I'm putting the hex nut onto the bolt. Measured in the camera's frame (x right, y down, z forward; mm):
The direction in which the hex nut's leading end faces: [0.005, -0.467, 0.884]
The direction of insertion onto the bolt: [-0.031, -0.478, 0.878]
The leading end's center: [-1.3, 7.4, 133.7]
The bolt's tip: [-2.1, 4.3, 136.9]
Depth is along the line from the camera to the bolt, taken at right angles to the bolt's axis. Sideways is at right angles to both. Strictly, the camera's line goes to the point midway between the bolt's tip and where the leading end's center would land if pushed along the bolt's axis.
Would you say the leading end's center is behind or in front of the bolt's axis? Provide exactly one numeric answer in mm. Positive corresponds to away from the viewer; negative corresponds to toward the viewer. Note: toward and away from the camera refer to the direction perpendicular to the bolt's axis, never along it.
1.3
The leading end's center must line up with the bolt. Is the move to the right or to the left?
left
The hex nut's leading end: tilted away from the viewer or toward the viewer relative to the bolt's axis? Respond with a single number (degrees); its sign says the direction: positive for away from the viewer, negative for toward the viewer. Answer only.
1
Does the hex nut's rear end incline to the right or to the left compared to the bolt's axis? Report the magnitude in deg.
left, 2°
